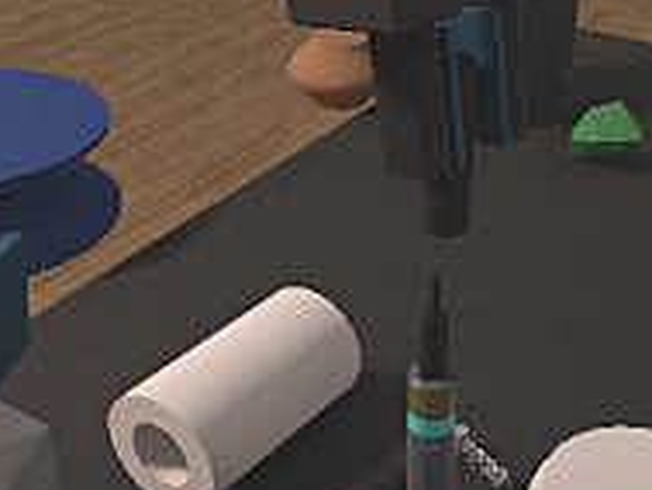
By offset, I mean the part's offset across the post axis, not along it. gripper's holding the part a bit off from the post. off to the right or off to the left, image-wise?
to the right
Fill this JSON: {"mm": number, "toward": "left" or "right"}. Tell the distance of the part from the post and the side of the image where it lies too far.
{"mm": 1.8, "toward": "right"}
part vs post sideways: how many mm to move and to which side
1.8 mm, left
